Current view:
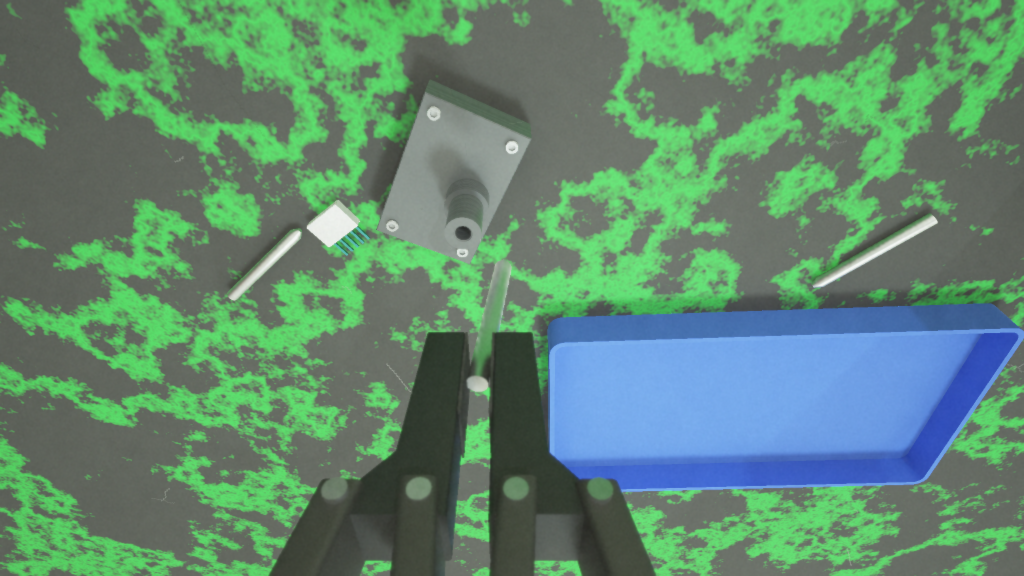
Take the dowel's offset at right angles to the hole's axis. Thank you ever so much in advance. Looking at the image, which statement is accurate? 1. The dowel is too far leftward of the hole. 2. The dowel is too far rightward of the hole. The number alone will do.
2

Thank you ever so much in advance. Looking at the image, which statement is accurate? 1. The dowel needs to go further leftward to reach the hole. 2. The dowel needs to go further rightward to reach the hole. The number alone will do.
1

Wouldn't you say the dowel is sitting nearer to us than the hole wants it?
Yes

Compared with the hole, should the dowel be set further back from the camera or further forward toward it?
Further back

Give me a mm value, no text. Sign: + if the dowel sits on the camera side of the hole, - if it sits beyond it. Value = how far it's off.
3.5

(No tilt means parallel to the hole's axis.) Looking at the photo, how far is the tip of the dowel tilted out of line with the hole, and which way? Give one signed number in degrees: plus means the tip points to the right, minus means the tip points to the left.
6.4°

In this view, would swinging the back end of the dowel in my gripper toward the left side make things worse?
Yes

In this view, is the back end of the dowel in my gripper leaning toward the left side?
Yes
